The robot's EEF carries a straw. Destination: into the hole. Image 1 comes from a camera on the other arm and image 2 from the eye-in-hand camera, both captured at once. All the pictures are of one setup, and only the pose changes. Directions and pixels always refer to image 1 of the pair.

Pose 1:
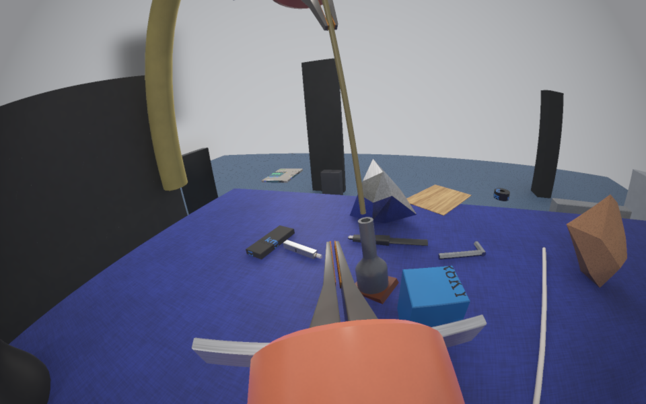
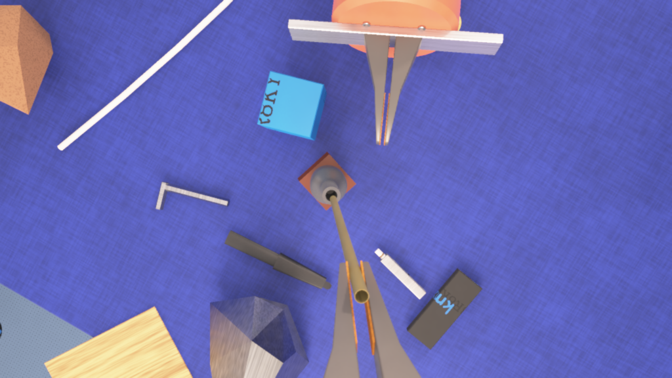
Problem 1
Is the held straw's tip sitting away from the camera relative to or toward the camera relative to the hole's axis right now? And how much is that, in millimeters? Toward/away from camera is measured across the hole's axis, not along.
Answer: away, 1 mm
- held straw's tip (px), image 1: (363, 213)
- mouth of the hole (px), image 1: (365, 220)
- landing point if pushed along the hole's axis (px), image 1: (364, 220)
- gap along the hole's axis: 5 mm

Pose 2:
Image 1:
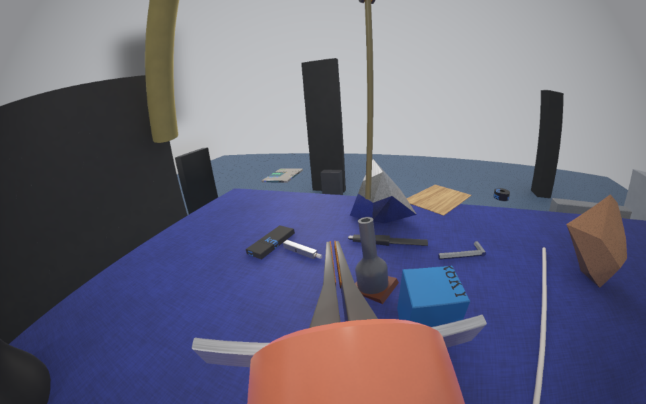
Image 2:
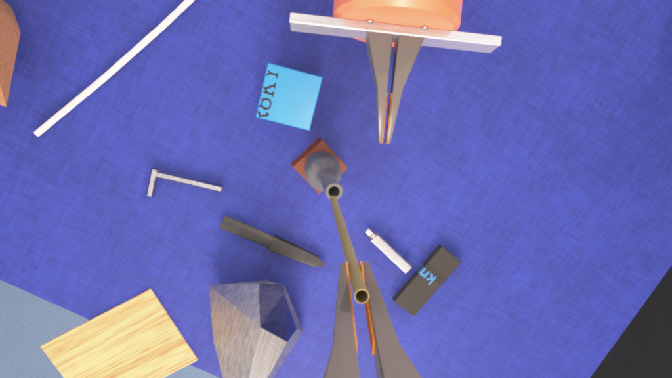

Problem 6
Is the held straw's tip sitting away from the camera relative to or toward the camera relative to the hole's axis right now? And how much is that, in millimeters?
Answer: 0 mm
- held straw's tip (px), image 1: (367, 198)
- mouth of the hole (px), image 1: (365, 220)
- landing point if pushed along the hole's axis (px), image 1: (370, 219)
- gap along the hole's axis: 17 mm
